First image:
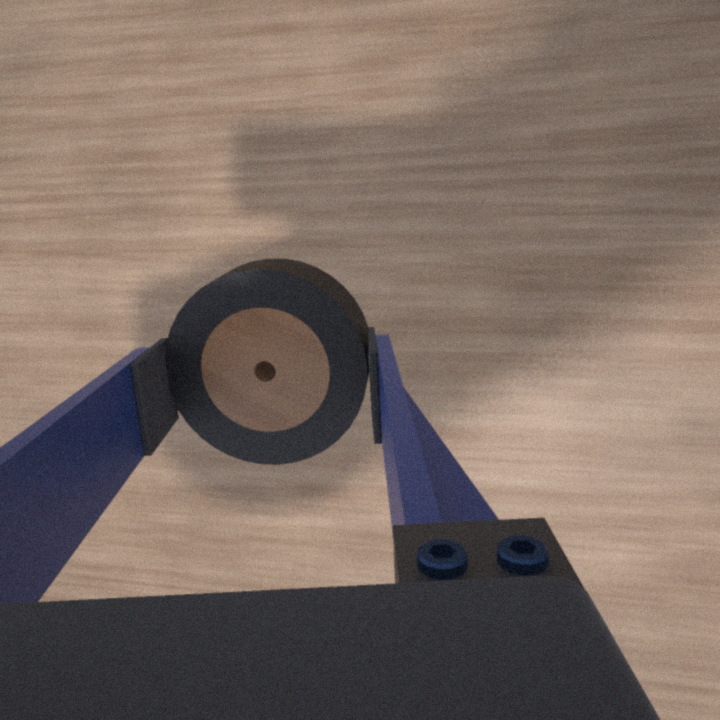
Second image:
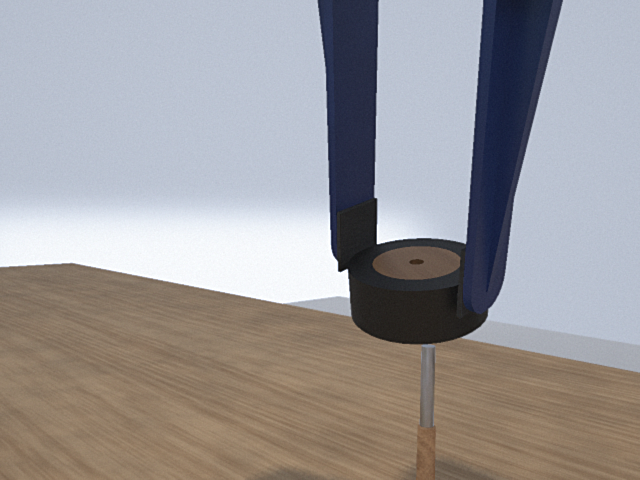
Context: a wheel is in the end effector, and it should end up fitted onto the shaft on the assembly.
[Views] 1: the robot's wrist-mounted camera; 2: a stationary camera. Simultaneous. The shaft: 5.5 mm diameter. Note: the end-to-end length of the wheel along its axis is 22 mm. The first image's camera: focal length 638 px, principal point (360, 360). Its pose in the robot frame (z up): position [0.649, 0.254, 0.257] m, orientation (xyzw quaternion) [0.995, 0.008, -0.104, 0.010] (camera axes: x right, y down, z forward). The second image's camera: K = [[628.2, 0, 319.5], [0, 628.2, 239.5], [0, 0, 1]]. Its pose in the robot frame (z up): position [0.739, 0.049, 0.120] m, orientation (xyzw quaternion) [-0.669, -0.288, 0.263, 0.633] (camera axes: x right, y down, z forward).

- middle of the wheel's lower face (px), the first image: (280, 349)
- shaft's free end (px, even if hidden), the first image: (317, 361)
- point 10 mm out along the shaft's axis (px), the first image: (307, 361)
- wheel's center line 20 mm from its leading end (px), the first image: (266, 369)
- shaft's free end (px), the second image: (428, 346)
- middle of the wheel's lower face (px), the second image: (418, 311)
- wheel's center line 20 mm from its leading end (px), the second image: (416, 266)
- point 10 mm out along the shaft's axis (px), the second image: (429, 320)
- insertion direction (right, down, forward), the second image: [-0.01, 1.00, 0.06]
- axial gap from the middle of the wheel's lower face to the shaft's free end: 12 mm
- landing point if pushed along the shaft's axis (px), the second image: (418, 341)
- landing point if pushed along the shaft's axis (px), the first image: (293, 349)
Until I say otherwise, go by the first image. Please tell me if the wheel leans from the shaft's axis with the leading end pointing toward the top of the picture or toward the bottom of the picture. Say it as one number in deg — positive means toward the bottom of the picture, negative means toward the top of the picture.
-16
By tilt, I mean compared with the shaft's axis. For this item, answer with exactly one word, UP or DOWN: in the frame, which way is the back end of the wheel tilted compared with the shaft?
DOWN
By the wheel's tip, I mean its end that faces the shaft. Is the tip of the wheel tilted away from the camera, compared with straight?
Yes
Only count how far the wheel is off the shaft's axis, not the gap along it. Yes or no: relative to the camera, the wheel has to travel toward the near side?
Yes
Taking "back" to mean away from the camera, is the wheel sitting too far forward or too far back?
too far back
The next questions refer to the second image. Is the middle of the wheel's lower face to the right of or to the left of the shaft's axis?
left
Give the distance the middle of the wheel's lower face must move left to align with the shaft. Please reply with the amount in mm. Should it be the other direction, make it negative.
-4
